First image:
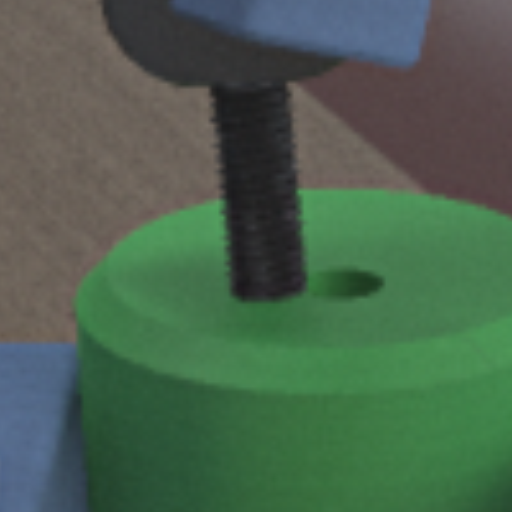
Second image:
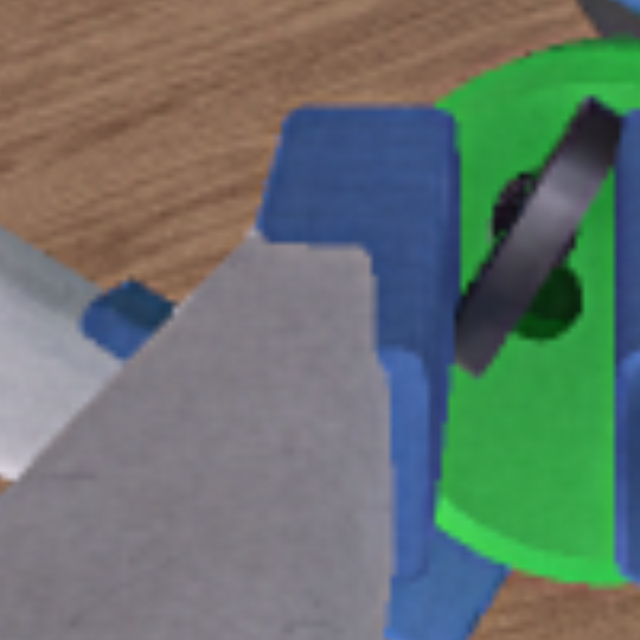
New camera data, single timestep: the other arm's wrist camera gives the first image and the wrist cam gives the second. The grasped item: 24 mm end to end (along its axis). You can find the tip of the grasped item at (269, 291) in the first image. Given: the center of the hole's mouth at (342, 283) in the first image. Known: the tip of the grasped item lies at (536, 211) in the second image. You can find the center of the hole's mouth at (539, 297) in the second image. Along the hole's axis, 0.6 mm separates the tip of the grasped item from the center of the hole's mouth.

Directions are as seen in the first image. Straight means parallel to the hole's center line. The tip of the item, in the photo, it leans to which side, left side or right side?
right
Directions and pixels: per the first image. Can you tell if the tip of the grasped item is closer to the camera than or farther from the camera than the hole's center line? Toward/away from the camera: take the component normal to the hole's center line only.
Closer
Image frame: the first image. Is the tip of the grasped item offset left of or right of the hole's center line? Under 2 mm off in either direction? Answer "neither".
Left
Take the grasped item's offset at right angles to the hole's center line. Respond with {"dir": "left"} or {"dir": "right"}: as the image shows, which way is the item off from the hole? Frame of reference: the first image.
{"dir": "left"}
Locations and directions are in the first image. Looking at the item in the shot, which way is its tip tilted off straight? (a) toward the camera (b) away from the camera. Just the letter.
a
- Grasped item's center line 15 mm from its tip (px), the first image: (245, 45)
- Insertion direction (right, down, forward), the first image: [-0.01, 0.90, 0.45]
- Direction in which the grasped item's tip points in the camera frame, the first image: [0.06, 0.92, 0.39]
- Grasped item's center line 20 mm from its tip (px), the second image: (532, 238)
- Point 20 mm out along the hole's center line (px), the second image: (502, 344)
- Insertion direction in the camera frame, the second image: [0.04, -0.11, 0.99]
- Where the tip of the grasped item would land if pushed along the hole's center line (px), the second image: (537, 210)
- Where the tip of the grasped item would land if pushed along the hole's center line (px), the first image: (269, 300)
